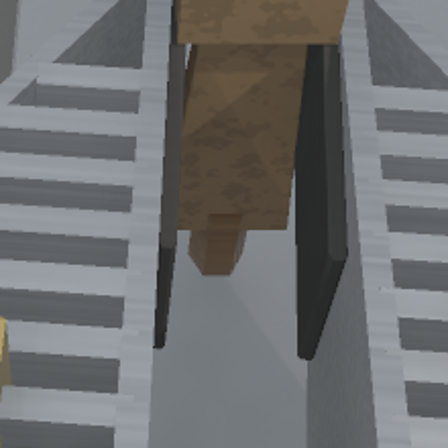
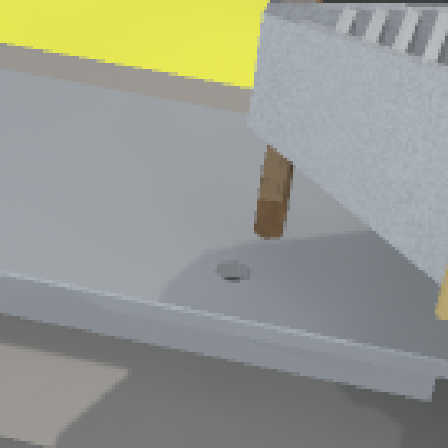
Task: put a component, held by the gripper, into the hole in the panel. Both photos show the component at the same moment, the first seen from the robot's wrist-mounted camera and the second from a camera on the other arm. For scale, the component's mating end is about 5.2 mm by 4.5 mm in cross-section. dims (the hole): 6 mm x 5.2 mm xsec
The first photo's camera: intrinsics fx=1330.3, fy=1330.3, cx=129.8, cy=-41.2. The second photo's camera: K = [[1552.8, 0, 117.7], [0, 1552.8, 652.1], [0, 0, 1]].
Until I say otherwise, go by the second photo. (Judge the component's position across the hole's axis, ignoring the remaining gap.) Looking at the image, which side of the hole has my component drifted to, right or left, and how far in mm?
Right, 4.3 mm
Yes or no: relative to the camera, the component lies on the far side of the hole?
Yes
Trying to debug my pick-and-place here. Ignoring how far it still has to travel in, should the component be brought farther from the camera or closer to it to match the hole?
Closer
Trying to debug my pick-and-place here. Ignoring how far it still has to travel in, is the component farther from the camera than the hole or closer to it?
Farther
